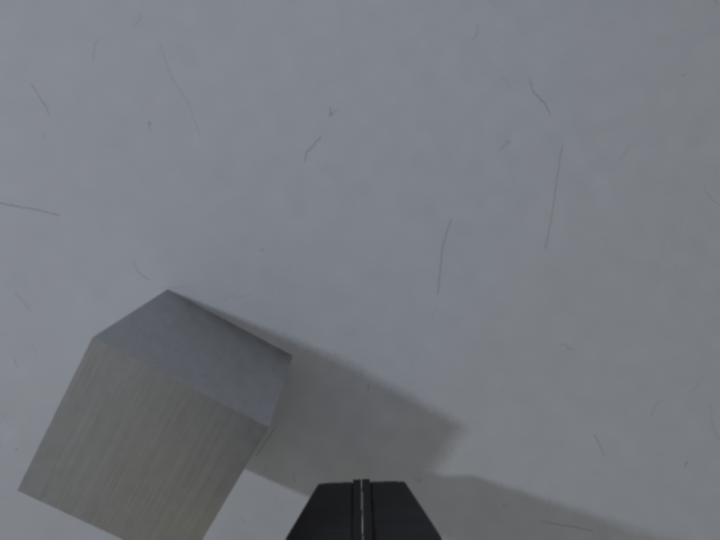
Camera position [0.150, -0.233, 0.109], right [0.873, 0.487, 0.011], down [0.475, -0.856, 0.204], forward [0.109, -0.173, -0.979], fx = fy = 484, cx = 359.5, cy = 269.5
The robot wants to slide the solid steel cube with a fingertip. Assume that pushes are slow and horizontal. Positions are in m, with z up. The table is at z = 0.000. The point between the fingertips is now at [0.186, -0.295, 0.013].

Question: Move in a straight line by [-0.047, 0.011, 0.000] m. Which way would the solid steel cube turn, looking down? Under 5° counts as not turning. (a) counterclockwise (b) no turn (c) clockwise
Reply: a

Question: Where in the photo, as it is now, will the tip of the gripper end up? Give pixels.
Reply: [192, 359]

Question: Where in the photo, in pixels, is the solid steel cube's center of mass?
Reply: [175, 412]

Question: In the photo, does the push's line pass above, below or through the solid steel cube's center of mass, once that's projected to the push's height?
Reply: Above it

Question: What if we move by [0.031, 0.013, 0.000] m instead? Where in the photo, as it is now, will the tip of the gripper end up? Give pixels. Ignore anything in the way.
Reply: [511, 510]
